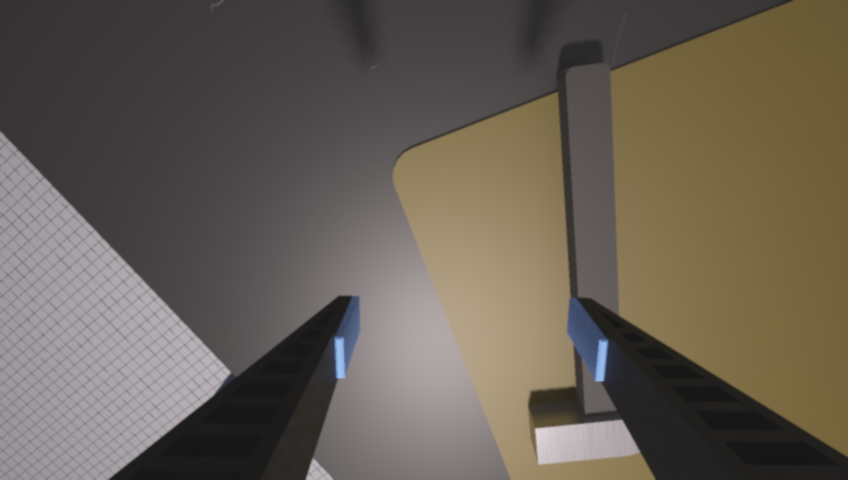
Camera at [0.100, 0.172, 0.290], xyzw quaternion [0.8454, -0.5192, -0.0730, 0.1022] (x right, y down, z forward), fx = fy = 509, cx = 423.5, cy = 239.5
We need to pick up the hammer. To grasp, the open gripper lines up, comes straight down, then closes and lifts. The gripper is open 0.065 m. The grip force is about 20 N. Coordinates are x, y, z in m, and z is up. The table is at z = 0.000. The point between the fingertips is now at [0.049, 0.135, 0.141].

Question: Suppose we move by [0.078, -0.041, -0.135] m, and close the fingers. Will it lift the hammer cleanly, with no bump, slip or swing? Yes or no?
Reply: No

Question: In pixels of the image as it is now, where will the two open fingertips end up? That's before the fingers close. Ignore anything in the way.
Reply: [522, 129] and [643, 129]

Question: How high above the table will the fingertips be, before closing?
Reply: 0.006 m
